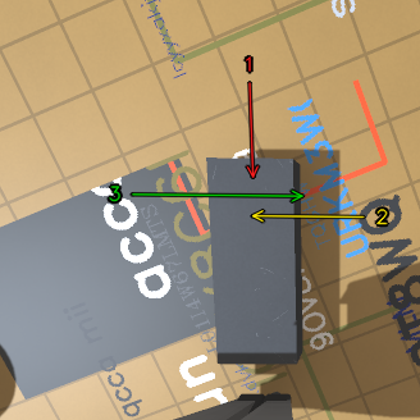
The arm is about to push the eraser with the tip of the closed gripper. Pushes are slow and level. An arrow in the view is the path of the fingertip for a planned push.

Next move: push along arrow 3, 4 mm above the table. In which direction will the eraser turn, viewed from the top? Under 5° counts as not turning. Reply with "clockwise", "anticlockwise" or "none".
clockwise
